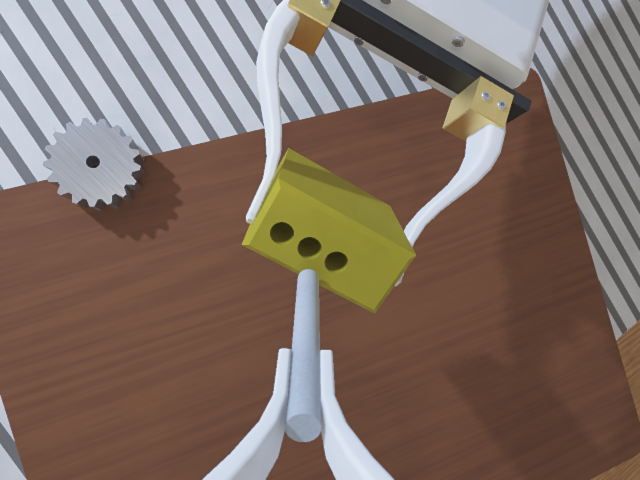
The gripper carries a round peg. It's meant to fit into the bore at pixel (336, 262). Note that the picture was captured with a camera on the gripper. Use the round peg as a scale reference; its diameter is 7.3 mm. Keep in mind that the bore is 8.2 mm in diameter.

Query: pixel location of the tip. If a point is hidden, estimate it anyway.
[308, 278]
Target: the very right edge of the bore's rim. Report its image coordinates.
[348, 262]
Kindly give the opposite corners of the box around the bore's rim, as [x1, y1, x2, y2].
[324, 251, 348, 273]
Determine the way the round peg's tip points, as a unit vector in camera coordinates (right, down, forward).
[0.00, -0.35, 0.94]
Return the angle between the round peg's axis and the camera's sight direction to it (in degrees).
26
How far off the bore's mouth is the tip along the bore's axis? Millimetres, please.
2.2 mm
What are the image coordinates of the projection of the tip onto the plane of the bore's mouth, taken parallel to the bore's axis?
[308, 276]
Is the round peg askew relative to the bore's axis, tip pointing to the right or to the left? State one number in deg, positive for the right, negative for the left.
0
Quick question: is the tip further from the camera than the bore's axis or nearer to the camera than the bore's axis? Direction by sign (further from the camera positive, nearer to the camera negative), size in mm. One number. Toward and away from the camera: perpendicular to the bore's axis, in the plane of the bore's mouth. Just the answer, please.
4.8
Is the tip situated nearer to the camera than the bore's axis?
No
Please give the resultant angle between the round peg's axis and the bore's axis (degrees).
0
